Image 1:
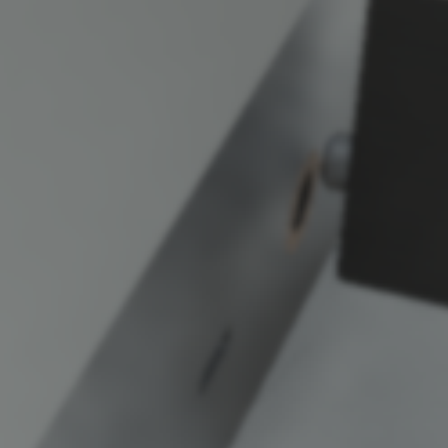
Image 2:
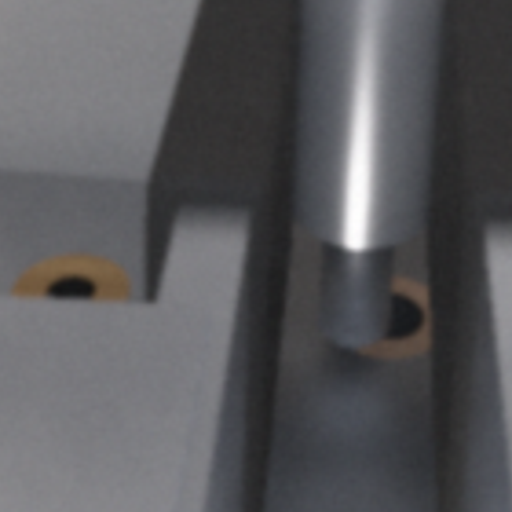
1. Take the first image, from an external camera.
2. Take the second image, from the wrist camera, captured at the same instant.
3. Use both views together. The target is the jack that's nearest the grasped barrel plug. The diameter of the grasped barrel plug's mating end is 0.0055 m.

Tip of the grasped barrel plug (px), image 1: (325, 157)
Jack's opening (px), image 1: (302, 201)
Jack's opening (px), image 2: (387, 315)
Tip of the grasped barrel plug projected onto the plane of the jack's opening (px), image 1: (314, 154)
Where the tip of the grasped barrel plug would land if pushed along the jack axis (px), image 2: (352, 343)

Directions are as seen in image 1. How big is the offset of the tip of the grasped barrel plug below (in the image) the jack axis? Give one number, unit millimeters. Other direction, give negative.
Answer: -4.3

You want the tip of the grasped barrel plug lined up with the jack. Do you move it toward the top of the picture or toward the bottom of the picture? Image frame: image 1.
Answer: Down
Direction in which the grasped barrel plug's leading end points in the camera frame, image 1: [-0.88, -0.24, 0.42]
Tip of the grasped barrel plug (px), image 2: (353, 331)
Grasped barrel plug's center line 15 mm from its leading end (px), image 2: (363, 157)
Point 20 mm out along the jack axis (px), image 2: (400, 87)
